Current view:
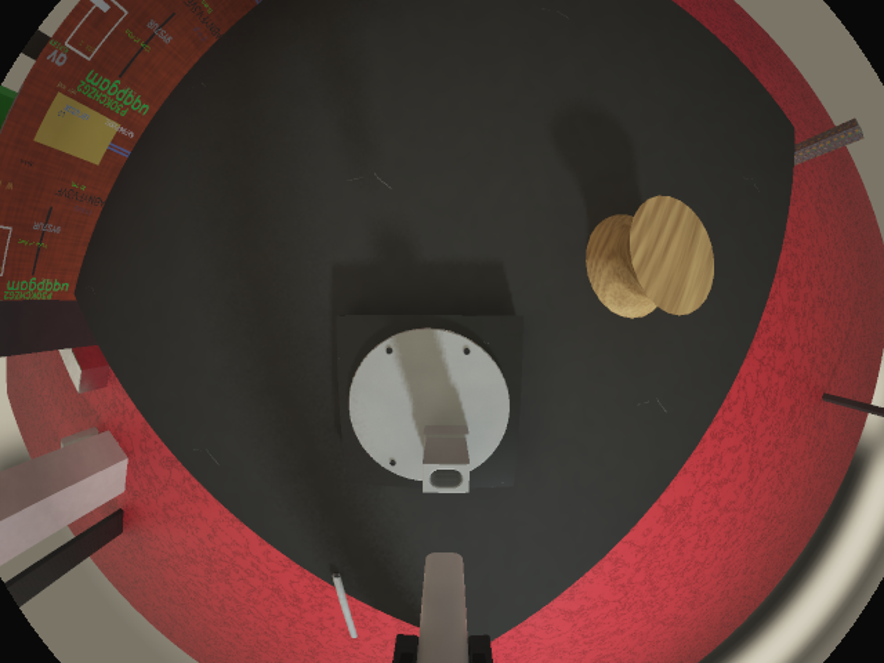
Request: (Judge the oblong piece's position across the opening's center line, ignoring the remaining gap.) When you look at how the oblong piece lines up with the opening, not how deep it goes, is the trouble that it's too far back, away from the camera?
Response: Yes

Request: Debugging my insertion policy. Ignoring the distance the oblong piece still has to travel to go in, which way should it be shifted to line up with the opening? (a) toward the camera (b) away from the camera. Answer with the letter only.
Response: a

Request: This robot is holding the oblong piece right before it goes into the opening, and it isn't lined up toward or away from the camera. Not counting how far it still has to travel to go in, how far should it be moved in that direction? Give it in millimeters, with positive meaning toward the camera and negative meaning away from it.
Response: +19.3 mm
